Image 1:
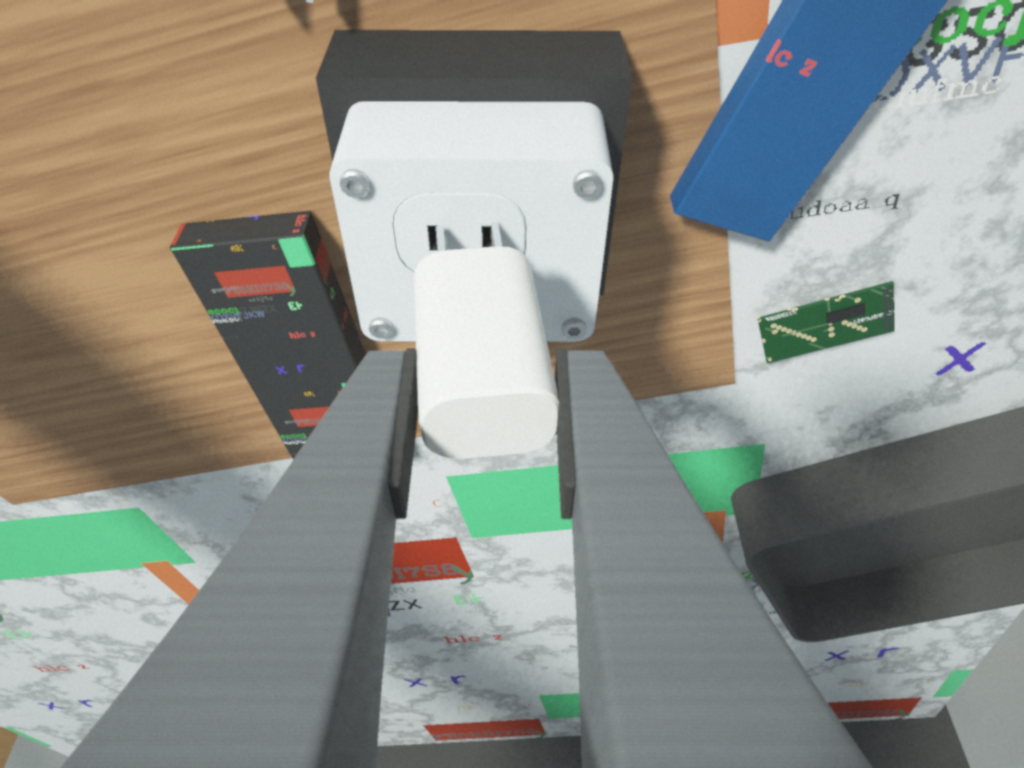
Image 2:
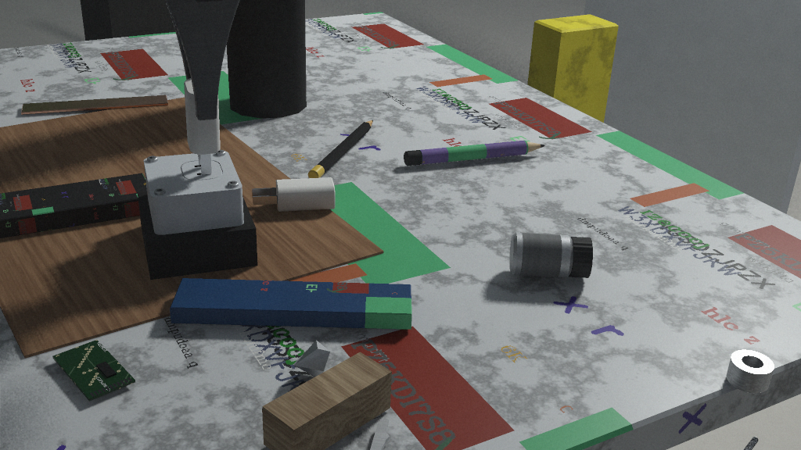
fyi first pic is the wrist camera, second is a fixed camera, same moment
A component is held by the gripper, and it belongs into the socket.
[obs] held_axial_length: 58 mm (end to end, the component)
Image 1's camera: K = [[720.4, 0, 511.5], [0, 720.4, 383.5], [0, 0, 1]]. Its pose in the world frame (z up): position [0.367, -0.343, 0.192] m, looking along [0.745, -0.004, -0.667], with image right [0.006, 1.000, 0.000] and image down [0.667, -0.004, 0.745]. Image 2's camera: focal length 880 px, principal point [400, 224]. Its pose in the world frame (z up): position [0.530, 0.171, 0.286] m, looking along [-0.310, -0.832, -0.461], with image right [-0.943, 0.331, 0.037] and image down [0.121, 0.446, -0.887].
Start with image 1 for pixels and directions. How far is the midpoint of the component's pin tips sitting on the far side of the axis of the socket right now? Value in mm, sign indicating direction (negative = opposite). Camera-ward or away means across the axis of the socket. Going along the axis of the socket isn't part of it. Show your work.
Image 1: tip at [467, 234], socket at [460, 238]
Image 2: tip at [205, 169], socket at [201, 169]
Let g be the gap along the axis, d the offset away from image 1's camera, and s the offset to the right in image 1
s ≈ 1.6 mm
In image 1 it looks -1.1 mm out along the axis: 0.6 g + 0.8 d - 0.01 s = -1.1
In image 2 it looks 0.2 mm out along the axis: 0.92 g - 0.4 s = 0.2
Solving: g = 0.9 mm, d = -2.0 mm
Final answer: -2.0
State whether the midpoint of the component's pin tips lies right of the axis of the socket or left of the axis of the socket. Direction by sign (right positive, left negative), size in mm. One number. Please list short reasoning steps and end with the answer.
Tip at [467, 234], socket at [460, 238]
Gap along the axis ≈ 0.9 mm
Pushed straight in, it lands at [467, 231]
Its miss has a component of 6.9 px right
Scale that way ≈ 4.25 px/mm
Offset = 6.9 / 4.25 = 1.6 mm
Final answer: 1.6
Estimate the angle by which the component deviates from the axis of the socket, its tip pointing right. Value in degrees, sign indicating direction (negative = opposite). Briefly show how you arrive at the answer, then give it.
Tip at [467, 234]
50 mm back along its center line: [486, 392]
If it were straight, that would be at [456, 395]
The difference has a component of 29.9 px right
At about 5.32 px/mm, that's 29.9 / 5.32 = 5.6 mm
Its back end leans asin(5.6 / 50) = 6° that way, so its tip points left
Final answer: -6
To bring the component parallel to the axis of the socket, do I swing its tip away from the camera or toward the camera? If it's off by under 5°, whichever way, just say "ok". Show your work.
If it were straight, the component would be seen about 37° from end-on
It's seen about 36° from end-on
Its back end leans 37 - 36 = 1° toward the camera, so its tip points away from the camera
Final answer: ok
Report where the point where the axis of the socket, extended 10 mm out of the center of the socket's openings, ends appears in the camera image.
[458, 265]
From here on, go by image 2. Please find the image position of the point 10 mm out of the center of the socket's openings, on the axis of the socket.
[200, 155]
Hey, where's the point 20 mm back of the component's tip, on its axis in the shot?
[203, 141]
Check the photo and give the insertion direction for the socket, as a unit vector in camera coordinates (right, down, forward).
[-0.04, 0.89, 0.46]
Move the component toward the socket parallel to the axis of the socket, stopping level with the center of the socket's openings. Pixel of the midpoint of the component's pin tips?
[205, 170]
